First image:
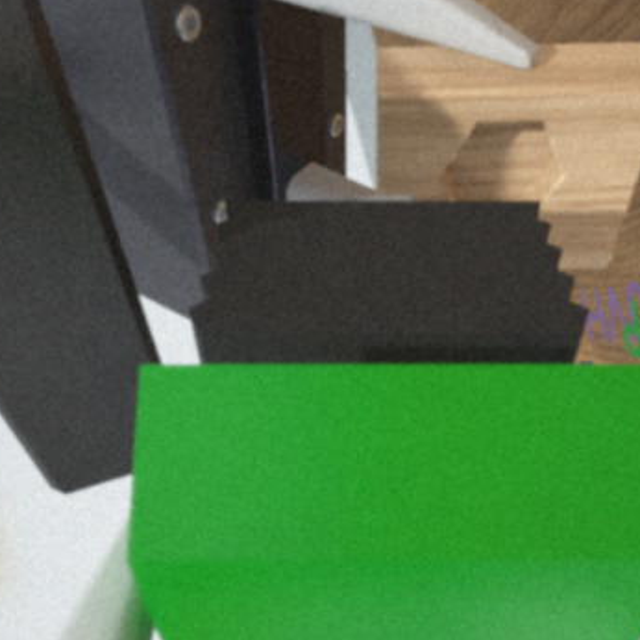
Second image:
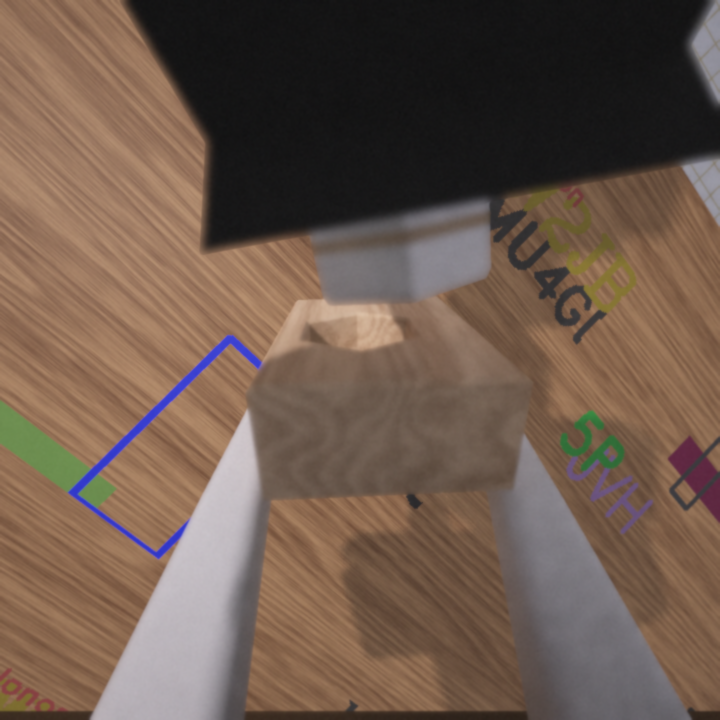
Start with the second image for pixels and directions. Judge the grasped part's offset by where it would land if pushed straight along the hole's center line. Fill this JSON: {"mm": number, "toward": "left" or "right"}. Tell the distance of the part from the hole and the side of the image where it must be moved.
{"mm": 5.2, "toward": "left"}
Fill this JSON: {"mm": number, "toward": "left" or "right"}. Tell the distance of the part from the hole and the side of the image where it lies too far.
{"mm": 5.2, "toward": "right"}
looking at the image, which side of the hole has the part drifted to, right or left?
right
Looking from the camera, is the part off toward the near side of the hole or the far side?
Near side
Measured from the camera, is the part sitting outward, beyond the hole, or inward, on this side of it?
Inward
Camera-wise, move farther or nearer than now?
Farther
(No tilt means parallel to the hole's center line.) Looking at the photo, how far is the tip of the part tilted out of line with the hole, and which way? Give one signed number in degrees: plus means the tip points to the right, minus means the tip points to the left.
8°
